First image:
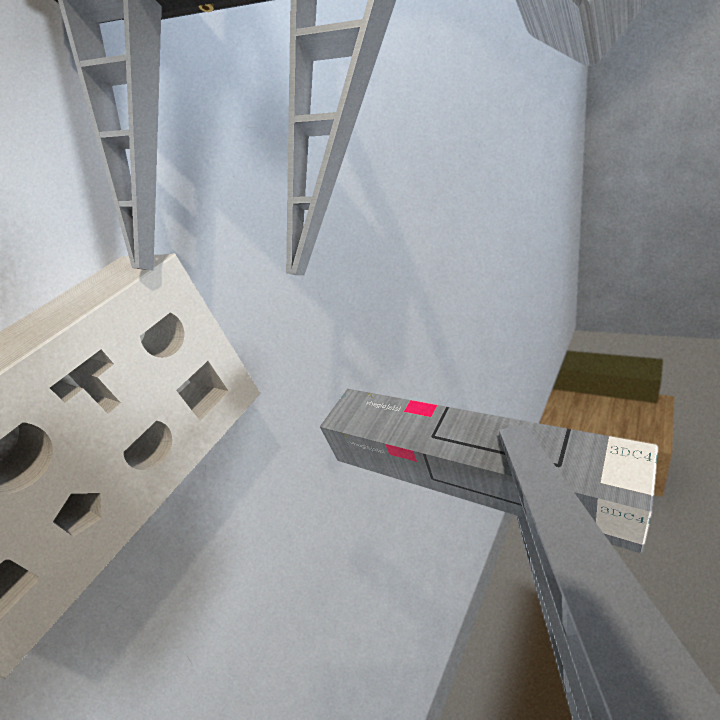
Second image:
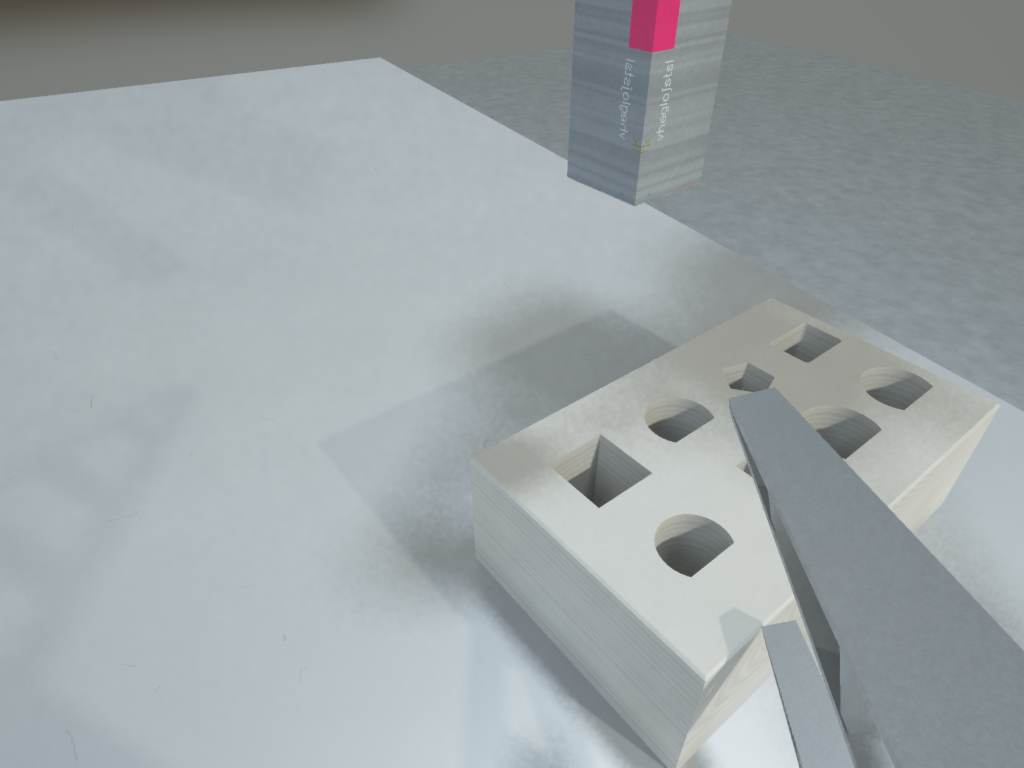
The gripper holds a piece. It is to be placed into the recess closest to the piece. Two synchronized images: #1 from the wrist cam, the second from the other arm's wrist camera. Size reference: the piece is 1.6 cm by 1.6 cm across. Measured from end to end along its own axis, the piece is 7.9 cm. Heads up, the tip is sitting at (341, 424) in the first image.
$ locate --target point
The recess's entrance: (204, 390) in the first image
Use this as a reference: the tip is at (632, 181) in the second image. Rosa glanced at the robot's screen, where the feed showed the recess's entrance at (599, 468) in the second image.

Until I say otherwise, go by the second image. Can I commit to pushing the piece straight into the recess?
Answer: Yes. It's lined up and straight, so guide it straight in.
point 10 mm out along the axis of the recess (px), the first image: (219, 394)
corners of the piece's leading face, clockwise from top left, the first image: (346, 388), (361, 422), (336, 460), (318, 426)
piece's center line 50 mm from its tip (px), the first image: (505, 464)
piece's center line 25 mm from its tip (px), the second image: (651, 16)
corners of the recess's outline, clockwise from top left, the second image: (547, 464), (600, 434), (652, 473), (598, 508)
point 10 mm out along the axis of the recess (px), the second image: (603, 437)
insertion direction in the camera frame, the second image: [0.00, 0.78, 0.62]
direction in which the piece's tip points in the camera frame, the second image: [0.00, 0.78, 0.62]
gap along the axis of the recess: 69.5 mm
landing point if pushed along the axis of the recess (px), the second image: (601, 469)
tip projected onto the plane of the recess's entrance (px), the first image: (203, 390)

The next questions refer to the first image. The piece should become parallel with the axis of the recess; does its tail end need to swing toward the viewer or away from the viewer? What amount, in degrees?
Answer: 0°
